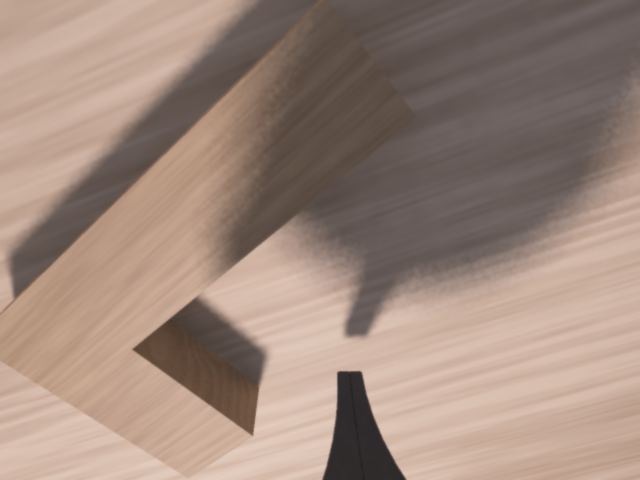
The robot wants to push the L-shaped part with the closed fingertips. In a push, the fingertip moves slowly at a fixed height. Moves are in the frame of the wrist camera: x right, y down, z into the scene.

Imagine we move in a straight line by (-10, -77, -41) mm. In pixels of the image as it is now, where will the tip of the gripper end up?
(313, 52)

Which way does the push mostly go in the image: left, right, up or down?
up

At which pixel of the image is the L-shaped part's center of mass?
(176, 278)

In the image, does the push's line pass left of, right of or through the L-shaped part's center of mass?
Right of it

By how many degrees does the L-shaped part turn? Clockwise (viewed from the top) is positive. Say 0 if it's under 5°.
-17
